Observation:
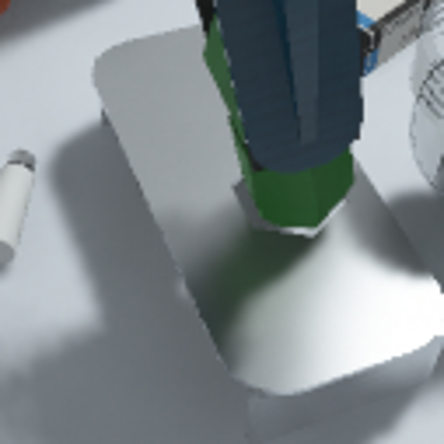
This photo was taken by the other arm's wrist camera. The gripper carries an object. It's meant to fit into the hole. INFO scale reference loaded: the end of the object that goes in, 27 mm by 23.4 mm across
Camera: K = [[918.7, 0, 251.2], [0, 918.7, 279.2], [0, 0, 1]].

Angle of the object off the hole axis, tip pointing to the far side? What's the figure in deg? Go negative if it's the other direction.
3
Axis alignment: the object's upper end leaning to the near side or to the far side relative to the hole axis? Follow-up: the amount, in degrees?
3° to the near side
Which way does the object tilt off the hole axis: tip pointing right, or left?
Right
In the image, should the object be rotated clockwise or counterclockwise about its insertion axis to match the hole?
counterclockwise
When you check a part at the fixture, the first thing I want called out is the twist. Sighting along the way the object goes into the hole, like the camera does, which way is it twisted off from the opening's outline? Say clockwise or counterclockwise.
clockwise
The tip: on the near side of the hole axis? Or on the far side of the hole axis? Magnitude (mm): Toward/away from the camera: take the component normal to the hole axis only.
4.5 mm to the near side
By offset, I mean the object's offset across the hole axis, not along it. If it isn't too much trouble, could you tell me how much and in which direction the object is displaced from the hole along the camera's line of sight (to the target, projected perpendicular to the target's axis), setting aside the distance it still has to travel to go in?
4.5 mm toward the camera
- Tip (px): (301, 199)
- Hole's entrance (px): (288, 192)
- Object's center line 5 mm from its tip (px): (299, 186)
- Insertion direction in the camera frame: [-0.05, 0.58, 0.81]
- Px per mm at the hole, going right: 4.0
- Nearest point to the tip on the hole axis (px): (289, 184)
